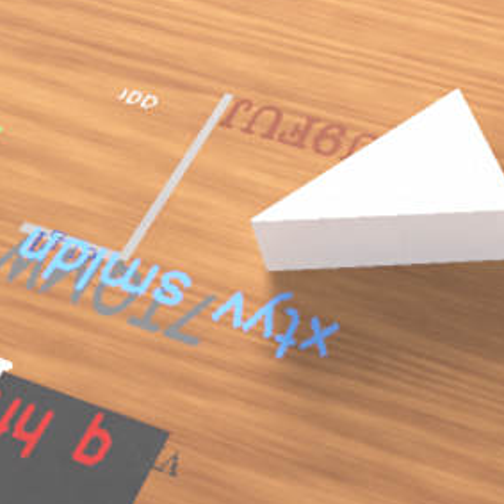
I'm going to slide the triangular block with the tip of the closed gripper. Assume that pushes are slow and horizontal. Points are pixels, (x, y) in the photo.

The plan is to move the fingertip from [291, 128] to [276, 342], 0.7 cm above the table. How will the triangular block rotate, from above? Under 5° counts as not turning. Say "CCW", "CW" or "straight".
CCW
